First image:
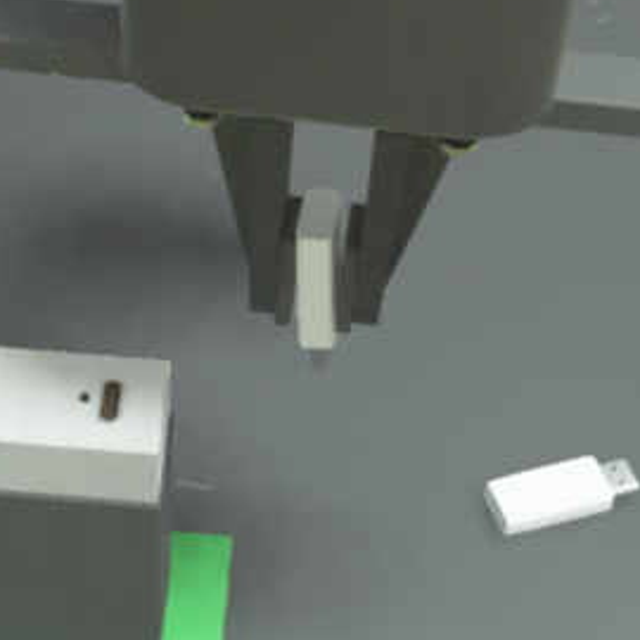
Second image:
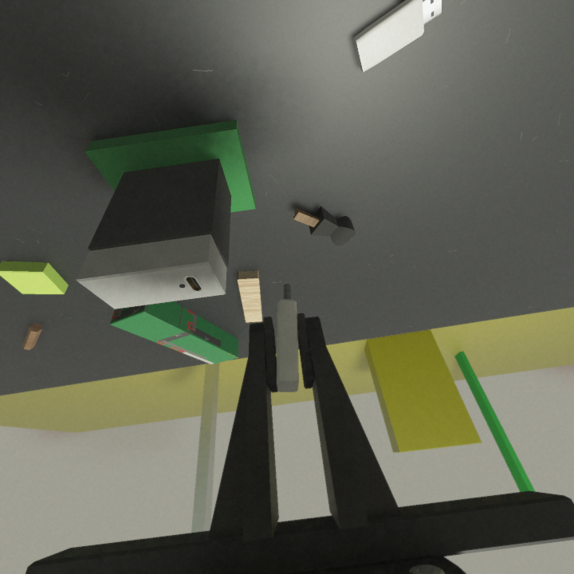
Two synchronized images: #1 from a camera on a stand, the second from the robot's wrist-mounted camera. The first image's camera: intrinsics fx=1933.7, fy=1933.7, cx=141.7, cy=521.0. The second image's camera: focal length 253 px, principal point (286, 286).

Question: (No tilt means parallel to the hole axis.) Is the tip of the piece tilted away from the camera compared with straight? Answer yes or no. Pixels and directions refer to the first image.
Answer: no

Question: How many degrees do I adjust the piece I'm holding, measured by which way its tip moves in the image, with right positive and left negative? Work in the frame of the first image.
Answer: -5°

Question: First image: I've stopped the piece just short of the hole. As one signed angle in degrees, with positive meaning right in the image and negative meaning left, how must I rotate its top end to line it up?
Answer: 5°

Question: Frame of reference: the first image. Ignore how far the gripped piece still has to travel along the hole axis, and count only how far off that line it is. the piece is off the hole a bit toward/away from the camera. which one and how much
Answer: away, 2.4 mm

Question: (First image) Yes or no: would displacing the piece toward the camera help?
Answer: Yes

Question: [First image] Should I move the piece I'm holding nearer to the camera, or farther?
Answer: I should move it nearer.

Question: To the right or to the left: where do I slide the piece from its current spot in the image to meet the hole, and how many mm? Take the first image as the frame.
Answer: To the left, 34.5 mm

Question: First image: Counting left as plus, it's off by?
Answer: -34.5 mm

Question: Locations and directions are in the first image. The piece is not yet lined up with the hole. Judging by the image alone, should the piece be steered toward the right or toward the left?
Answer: Toward the left
